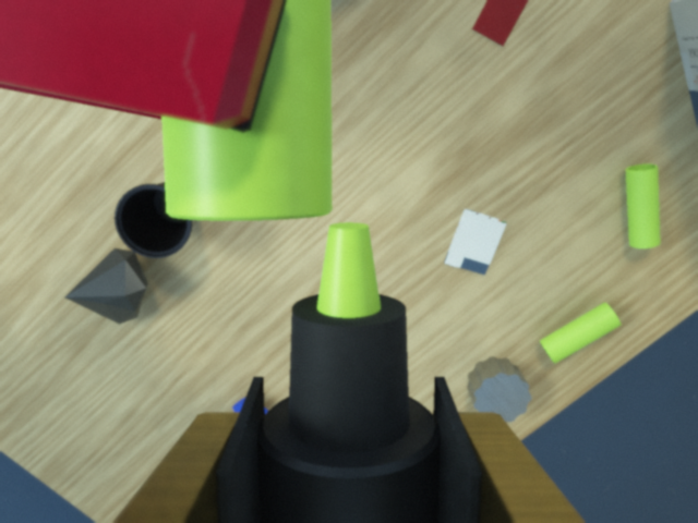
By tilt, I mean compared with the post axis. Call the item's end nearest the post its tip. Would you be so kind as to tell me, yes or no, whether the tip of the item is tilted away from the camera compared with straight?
No
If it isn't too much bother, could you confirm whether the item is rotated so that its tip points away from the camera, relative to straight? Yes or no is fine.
No
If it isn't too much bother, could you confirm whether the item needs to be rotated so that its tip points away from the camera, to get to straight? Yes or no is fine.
Yes
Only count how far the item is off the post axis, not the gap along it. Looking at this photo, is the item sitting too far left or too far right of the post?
It's sitting too far left.
